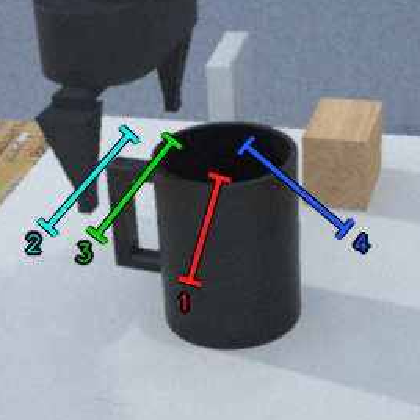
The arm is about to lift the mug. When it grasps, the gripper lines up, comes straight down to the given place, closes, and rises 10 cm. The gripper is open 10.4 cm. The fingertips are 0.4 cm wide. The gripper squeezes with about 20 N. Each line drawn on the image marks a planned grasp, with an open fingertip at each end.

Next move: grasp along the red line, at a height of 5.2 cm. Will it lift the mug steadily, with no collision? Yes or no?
Yes
